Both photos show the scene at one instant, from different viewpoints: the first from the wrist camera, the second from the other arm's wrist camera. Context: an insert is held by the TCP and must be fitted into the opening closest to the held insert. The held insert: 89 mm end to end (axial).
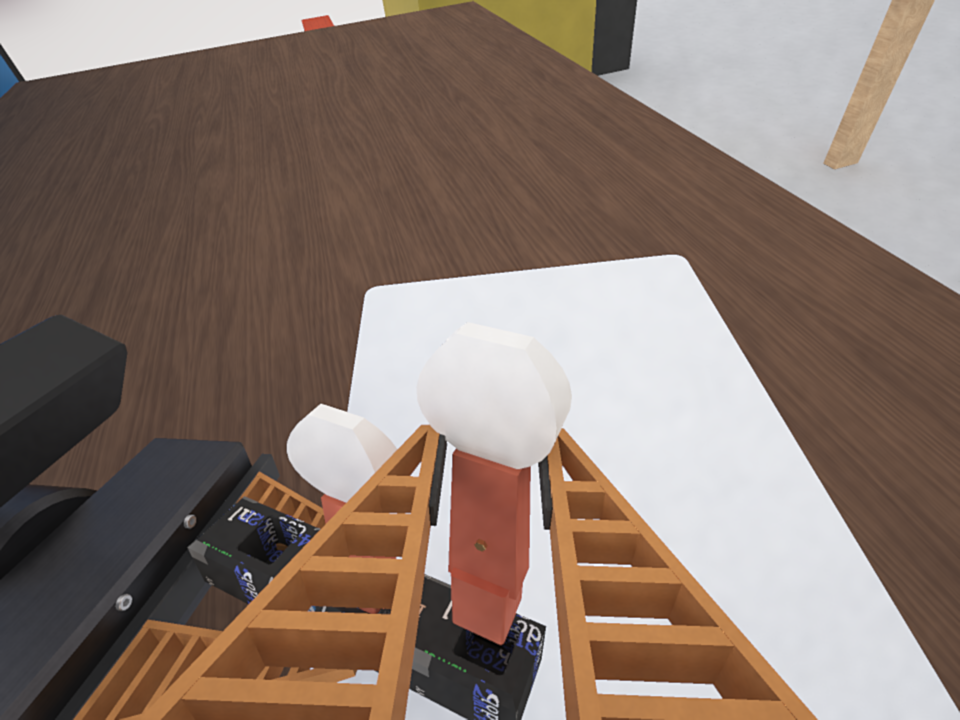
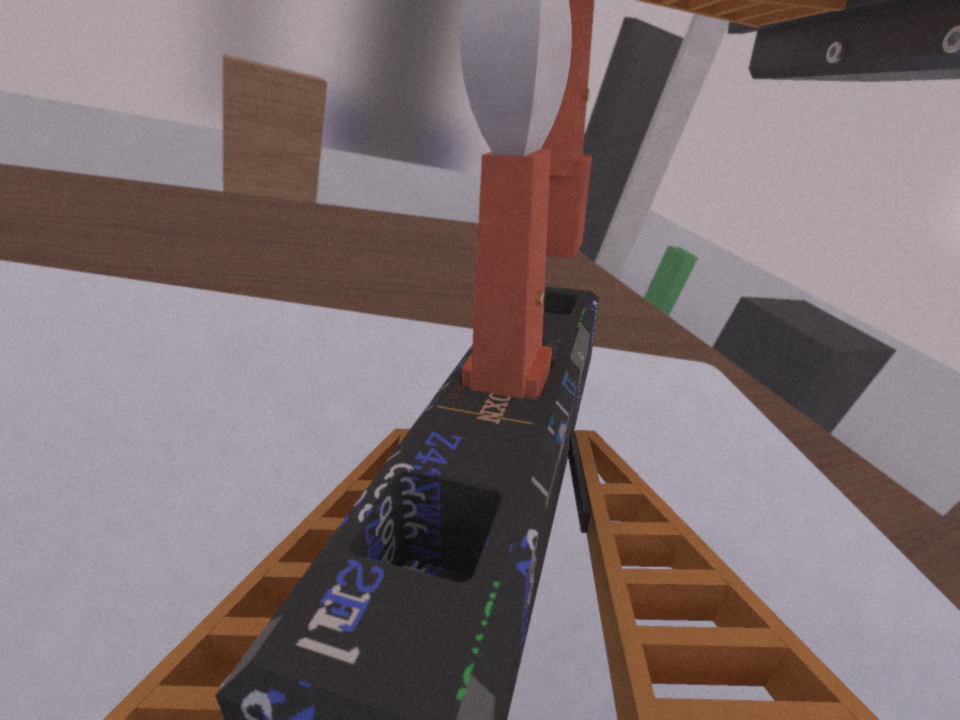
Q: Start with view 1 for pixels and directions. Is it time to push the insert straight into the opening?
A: Yes. It's lined up and straight, so push it straight in.
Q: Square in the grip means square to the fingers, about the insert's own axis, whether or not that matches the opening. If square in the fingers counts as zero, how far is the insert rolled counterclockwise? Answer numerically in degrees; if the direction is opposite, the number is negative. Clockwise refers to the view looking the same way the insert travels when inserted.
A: -22.3
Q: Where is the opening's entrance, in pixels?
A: [487, 638]
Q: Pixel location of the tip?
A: [487, 610]
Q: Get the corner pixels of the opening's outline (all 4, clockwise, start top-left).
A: [474, 604], [522, 625], [502, 676], [451, 652]
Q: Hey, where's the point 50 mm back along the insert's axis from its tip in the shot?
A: [491, 485]
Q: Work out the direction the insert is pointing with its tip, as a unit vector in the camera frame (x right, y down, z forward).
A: [-0.01, 0.84, 0.55]
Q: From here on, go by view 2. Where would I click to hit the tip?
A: [549, 247]
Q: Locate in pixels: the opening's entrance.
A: [545, 300]
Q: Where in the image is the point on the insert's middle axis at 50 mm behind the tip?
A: [568, 17]
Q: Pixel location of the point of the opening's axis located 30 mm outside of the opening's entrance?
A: [554, 186]
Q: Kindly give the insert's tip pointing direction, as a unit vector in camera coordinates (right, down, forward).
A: [-0.02, 0.89, 0.46]
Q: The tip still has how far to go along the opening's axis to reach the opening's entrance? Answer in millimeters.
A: 14.7 mm
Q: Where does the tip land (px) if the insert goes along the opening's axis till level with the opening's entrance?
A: [545, 300]
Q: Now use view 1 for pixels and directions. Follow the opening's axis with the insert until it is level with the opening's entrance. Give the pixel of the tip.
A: [487, 638]
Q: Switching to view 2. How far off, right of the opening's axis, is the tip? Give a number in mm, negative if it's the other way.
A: +0.1
